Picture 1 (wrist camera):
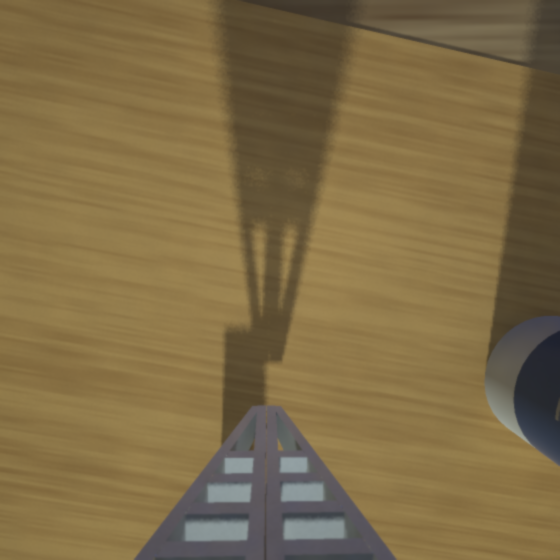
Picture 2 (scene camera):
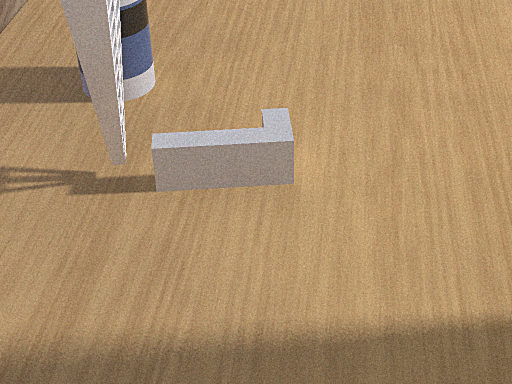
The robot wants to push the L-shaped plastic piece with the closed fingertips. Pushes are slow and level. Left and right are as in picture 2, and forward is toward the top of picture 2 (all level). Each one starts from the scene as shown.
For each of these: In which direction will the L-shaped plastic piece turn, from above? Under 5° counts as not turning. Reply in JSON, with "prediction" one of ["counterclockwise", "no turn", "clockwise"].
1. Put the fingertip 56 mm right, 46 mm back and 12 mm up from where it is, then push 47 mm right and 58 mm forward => {"prediction": "counterclockwise"}
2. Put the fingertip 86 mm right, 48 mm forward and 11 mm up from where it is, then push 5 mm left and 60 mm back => {"prediction": "clockwise"}
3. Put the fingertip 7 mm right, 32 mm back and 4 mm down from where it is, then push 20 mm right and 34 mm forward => {"prediction": "clockwise"}
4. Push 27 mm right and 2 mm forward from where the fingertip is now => {"prediction": "no turn"}
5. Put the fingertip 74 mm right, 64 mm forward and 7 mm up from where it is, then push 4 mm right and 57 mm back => {"prediction": "clockwise"}
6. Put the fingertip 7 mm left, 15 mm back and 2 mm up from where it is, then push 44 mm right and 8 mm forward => {"prediction": "no turn"}
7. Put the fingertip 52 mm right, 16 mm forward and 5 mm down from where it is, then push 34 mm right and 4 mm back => {"prediction": "clockwise"}
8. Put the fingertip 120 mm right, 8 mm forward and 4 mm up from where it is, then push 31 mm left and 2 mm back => {"prediction": "no turn"}
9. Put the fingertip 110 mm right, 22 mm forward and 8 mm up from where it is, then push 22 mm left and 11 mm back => {"prediction": "no turn"}
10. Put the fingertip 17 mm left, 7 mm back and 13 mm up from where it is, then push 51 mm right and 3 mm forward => {"prediction": "no turn"}
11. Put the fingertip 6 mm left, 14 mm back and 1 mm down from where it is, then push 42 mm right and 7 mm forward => {"prediction": "no turn"}
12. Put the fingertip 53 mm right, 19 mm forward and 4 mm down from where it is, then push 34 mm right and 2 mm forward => {"prediction": "clockwise"}
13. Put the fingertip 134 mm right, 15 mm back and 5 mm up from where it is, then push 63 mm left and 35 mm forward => {"prediction": "counterclockwise"}
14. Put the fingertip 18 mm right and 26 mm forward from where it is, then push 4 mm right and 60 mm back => {"prediction": "counterclockwise"}
